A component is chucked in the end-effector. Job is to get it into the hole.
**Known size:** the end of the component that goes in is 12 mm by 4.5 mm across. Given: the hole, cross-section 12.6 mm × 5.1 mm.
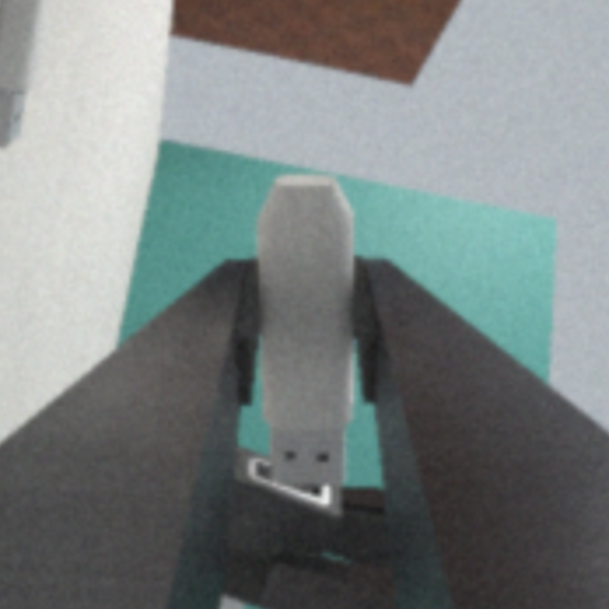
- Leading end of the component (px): (308, 478)
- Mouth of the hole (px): (289, 480)
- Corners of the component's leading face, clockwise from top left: (274, 469), (345, 473), (343, 487), (270, 484)
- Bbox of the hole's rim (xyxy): [254, 461, 323, 500]
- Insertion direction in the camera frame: [-0.38, 0.90, 0.22]
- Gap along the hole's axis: 3.7 mm
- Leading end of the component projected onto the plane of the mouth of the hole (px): (299, 495)

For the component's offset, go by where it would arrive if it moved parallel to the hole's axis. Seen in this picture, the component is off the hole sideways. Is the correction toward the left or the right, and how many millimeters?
Toward the left, 2.7 mm

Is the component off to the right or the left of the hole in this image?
The right

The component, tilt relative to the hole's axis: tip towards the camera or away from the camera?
Away

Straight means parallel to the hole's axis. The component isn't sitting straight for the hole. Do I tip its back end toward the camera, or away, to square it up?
Away

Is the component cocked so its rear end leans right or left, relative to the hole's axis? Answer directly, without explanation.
Left

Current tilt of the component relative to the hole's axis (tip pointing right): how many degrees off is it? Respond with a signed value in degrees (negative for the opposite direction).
22

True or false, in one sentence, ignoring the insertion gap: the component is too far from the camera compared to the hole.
False, it is not too far from the camera.

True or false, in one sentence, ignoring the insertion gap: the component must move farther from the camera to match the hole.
True, it must move farther from the camera.
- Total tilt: 23°
